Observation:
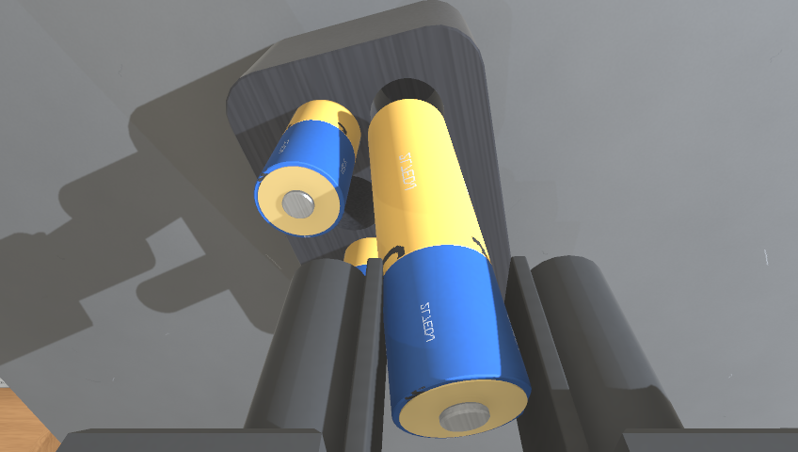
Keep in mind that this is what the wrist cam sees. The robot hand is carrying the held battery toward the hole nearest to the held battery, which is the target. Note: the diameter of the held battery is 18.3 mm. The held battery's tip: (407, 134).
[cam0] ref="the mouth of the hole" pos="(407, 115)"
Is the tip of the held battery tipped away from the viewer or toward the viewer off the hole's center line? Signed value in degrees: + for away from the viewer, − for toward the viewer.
-8
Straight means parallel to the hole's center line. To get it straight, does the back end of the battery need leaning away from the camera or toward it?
Toward the camera
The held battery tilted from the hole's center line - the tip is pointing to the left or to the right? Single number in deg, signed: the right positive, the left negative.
-7
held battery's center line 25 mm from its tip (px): (421, 205)
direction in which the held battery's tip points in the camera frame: [-0.10, -0.70, 0.71]
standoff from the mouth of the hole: 11.9 mm
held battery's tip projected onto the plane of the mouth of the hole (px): (407, 114)
